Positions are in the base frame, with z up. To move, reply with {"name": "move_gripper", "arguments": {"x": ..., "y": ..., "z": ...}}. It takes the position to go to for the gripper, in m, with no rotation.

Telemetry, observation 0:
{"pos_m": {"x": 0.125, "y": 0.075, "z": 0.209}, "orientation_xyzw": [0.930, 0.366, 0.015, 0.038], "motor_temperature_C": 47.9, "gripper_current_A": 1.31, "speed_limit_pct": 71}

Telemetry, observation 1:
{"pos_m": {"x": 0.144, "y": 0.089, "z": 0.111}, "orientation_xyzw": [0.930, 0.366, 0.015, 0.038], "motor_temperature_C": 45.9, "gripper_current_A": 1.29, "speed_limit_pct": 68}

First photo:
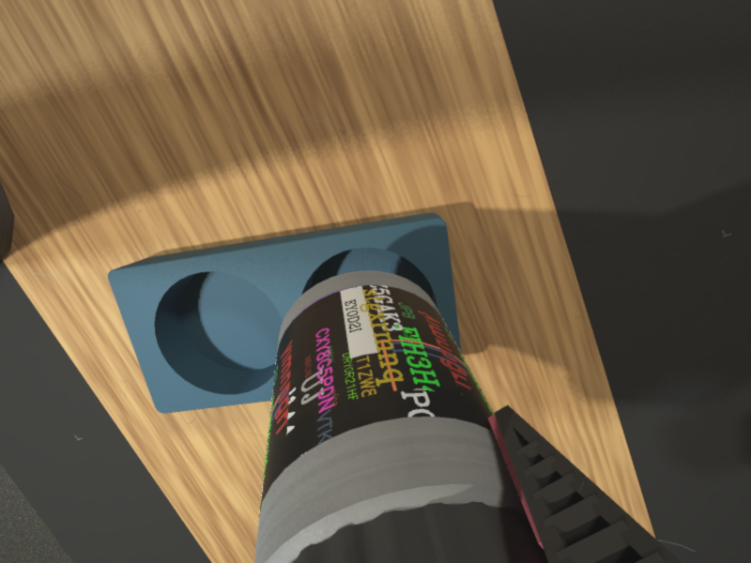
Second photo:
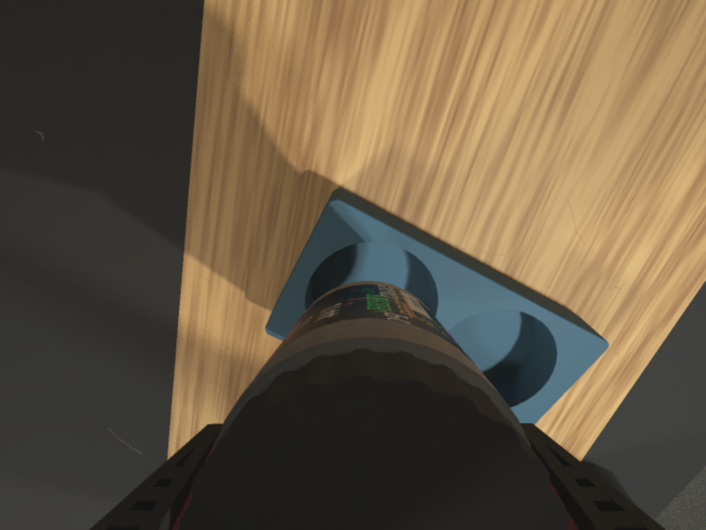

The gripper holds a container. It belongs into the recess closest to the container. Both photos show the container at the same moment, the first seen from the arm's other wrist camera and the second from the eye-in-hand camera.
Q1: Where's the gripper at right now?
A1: {"x": 0.144, "y": 0.089, "z": 0.111}

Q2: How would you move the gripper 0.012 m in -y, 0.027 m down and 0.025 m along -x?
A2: {"name": "move_gripper", "arguments": {"x": 0.119, "y": 0.077, "z": 0.084}}

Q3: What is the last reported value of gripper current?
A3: 1.29 A

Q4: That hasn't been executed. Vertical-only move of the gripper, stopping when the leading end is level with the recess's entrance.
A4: {"name": "move_gripper", "arguments": {"x": 0.144, "y": 0.089, "z": 0.074}}

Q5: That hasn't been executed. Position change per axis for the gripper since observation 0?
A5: {"x": 0.019, "y": 0.014, "z": -0.098}
